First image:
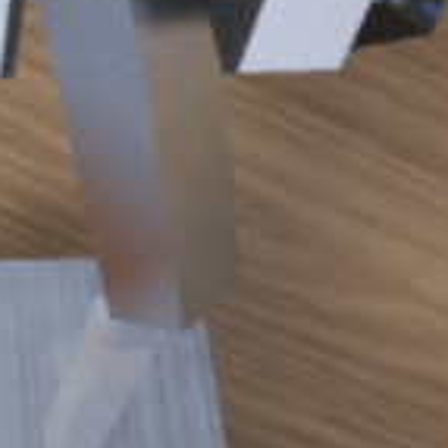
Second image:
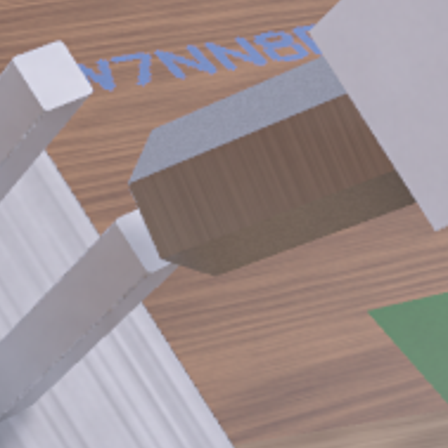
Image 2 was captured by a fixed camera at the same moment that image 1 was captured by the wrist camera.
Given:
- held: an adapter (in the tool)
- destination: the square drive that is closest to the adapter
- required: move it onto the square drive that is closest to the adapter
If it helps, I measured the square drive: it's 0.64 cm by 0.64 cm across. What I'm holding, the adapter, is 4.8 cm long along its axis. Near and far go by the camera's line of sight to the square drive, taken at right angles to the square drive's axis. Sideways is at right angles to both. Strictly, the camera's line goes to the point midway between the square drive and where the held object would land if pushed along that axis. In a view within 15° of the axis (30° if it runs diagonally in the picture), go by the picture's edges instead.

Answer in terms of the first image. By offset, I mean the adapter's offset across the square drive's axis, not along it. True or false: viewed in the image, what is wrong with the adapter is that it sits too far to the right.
True
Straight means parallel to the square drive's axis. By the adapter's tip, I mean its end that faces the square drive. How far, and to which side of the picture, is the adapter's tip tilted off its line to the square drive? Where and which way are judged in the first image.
21° to the right
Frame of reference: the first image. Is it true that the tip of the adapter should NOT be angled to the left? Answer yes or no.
no
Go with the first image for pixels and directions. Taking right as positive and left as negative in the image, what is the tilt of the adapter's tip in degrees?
21°
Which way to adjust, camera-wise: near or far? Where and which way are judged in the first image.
Near.
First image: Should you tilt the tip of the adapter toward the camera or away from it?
away
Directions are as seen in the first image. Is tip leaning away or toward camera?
toward
